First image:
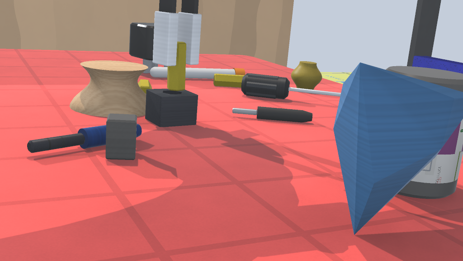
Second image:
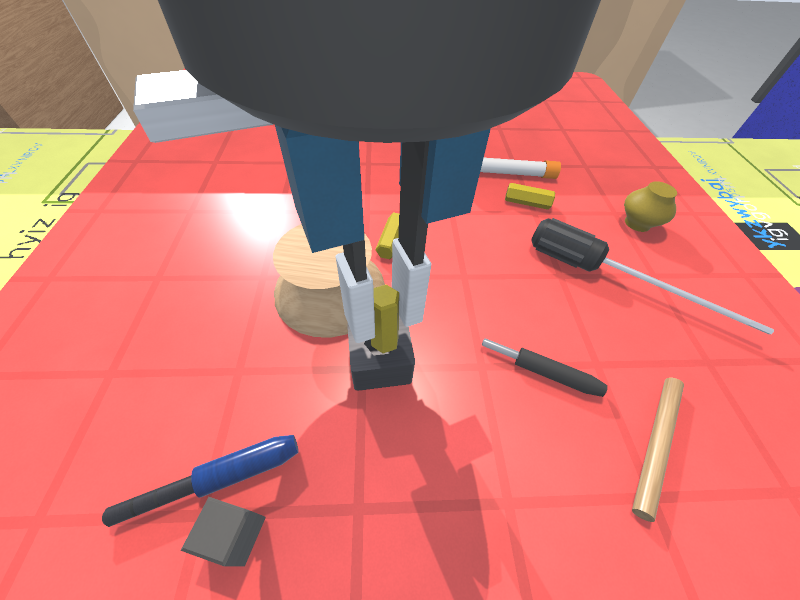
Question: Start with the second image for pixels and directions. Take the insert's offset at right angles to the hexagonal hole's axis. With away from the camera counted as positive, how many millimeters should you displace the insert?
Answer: 1.3 mm

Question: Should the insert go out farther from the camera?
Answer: Yes

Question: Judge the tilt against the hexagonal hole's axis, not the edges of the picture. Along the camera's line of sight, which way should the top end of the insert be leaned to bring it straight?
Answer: Toward the camera

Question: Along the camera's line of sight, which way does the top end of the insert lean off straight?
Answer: Away from the camera

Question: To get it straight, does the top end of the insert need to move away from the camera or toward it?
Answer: Toward

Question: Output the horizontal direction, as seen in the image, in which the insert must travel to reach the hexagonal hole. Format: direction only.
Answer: left

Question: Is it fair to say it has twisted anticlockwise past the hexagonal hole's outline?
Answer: Yes

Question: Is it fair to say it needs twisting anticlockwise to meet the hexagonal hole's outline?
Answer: No
